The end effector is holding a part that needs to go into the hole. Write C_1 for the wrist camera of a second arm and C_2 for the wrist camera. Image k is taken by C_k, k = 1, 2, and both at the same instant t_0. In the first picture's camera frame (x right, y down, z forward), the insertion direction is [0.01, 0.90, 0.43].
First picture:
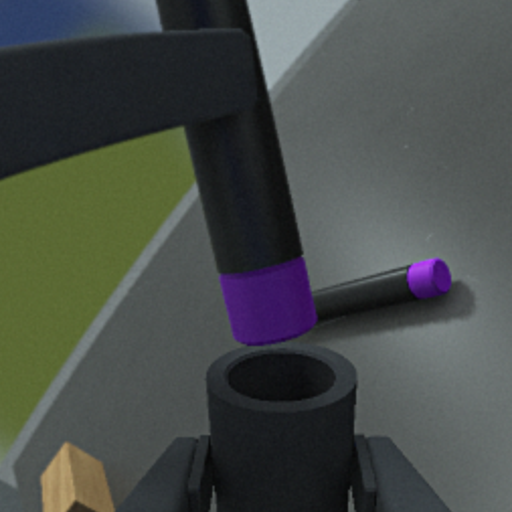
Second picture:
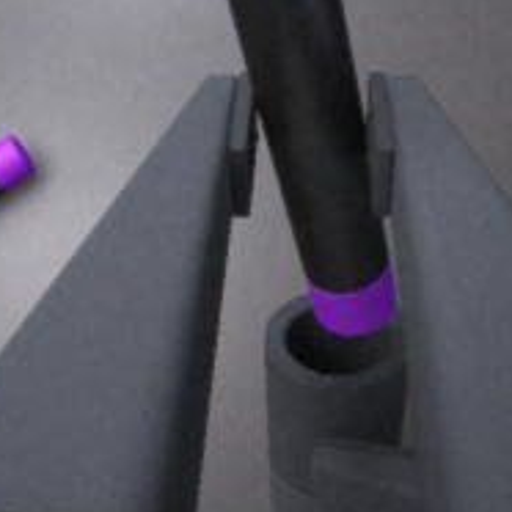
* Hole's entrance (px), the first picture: [281, 372]
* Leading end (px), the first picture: [276, 332]
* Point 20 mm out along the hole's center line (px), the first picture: [280, 276]
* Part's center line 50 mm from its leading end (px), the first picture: [215, 64]
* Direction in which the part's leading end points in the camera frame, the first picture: [0.21, 0.93, 0.30]
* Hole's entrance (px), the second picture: [338, 335]
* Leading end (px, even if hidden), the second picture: [356, 305]
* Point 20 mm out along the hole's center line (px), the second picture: [341, 261]
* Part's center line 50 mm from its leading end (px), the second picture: [309, 105]
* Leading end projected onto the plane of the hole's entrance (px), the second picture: [354, 341]
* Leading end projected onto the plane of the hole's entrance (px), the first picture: [276, 381]
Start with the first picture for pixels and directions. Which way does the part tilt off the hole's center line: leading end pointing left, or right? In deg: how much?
Right, 12°
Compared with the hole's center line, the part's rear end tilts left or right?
Left
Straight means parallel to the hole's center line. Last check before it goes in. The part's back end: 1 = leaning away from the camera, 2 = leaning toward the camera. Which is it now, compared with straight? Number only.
1
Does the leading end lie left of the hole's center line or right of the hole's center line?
Left
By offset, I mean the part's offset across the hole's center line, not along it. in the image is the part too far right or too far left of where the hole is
too far left
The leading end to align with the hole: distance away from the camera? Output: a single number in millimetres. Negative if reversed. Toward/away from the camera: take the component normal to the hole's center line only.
3.5
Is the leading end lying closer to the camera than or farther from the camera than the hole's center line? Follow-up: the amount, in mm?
Closer, 3.5 mm
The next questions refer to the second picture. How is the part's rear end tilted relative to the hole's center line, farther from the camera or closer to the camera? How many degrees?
Closer, 10°
